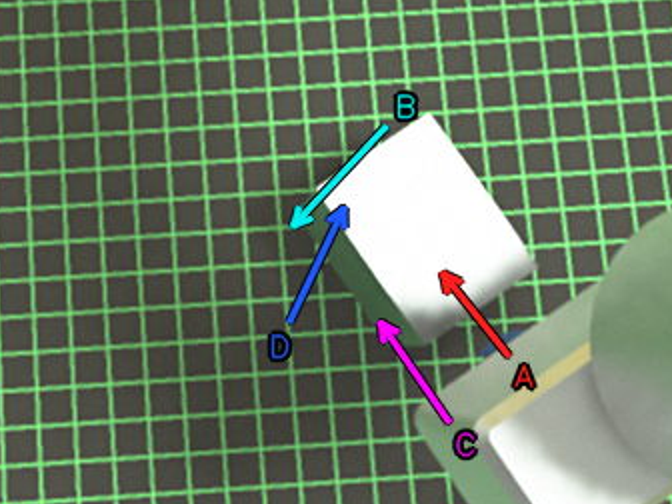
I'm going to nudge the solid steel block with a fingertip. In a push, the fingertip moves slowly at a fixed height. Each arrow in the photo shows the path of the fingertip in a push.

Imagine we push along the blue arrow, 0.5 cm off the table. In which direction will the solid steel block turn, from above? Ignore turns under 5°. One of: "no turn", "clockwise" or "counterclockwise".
clockwise
